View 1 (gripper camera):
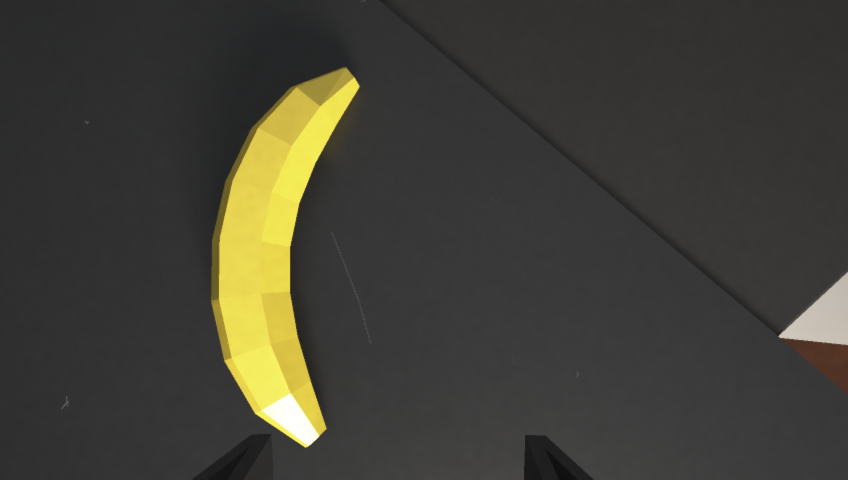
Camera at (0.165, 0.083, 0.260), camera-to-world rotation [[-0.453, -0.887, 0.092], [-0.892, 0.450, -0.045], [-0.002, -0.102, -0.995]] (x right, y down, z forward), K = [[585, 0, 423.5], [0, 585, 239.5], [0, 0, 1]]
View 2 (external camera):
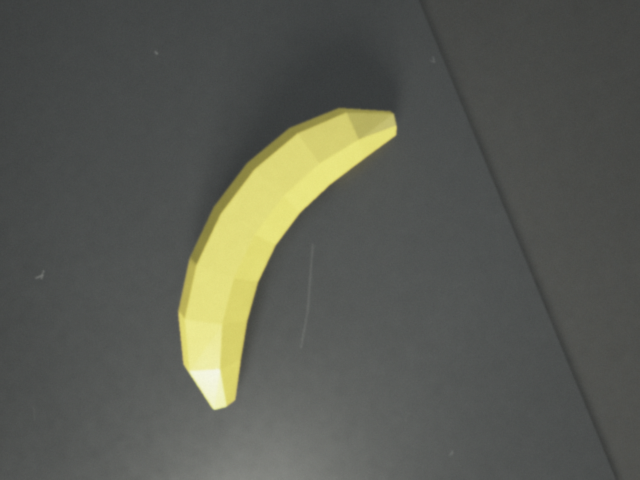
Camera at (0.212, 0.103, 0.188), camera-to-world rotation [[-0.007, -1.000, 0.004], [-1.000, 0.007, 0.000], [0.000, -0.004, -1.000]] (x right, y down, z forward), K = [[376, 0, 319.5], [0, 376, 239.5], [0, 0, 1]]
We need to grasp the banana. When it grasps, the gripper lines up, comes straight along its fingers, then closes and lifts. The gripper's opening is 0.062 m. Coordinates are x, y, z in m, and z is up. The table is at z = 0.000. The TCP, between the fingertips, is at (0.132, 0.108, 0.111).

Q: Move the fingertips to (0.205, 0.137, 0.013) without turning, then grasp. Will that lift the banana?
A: Yes

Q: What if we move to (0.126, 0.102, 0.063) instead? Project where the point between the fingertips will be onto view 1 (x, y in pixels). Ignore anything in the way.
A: (427, 433)

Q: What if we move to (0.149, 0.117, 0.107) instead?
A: (334, 417)

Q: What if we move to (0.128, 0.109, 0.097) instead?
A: (400, 465)

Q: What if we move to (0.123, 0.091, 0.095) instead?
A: (469, 451)
